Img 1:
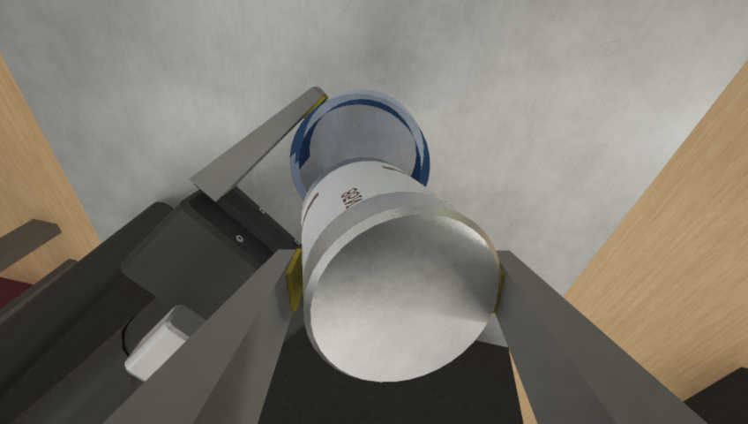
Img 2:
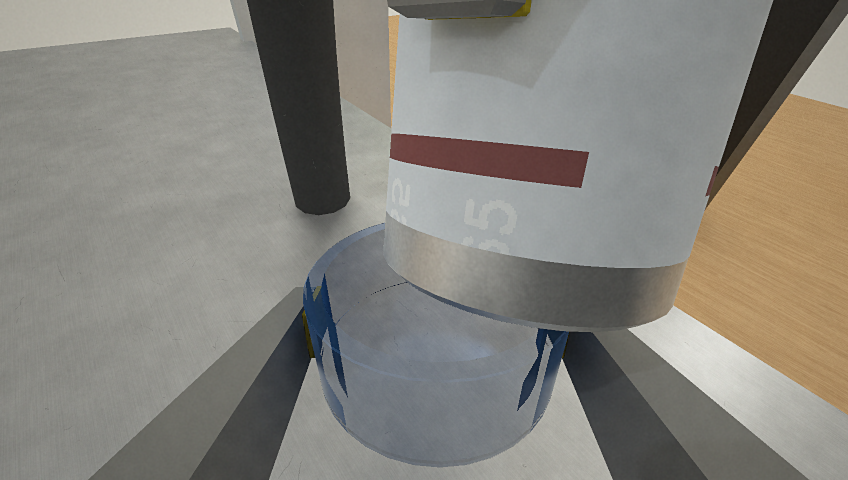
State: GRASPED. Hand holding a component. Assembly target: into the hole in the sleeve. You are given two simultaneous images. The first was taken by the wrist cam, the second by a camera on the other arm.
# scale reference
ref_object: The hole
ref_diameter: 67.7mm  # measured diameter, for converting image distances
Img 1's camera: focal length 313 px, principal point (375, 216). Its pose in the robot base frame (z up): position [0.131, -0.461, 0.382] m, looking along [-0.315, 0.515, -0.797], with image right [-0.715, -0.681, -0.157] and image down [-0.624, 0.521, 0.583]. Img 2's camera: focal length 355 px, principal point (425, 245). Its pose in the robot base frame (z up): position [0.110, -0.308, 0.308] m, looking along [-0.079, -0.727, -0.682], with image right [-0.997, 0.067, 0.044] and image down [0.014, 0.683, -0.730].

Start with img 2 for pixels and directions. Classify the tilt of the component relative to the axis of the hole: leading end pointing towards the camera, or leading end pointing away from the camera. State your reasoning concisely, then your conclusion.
If it were straight, the component would be seen about 57° from end-on
It's seen about 72° from end-on
Its rear end leans 72 - 57 = 15° away from the camera, so its leading end points towards the camera
Answer: Towards
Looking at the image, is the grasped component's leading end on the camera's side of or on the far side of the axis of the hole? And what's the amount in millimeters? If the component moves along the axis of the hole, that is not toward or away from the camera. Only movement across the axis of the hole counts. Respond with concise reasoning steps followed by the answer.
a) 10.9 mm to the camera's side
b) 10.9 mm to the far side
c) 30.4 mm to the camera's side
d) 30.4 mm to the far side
Img 2: leading end at (514, 267), hole at (437, 272)
Img 1: leading end at (362, 216), hole at (359, 169)
Let g be the gap along the axis, d the offset away from img 2's camera, and s the offset to the right in img 2
s ≈ 20.6 mm
In img 2 it looks 1.9 mm out along the axis: 0.82 g + 0.57 d - 0.07 s = 1.9
In img 1 it looks 24.7 mm out along the axis: 0.31 g - 0.69 d + 0.66 s = 24.7
Solving: g = 11.6 mm, d = -10.9 mm
Answer: a
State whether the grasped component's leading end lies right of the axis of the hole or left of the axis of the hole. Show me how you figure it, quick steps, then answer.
Leading end at (514, 267), hole at (437, 272)
Gap along the axis ≈ 11.6 mm
Pushed straight in, it lands at (509, 303)
Its miss has a component of 73.7 px right
Scale that way ≈ 3.57 px/mm
Offset = 73.7 / 3.57 = 20.6 mm
Answer: Right
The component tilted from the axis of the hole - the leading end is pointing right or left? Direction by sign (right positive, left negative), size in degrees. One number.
-3
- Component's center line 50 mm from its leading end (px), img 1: (385, 258)
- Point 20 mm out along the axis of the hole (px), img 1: (356, 181)
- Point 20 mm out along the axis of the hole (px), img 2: (438, 212)
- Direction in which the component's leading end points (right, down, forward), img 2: [-0.10, 0.95, 0.28]
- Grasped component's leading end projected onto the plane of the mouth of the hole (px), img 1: (363, 207)
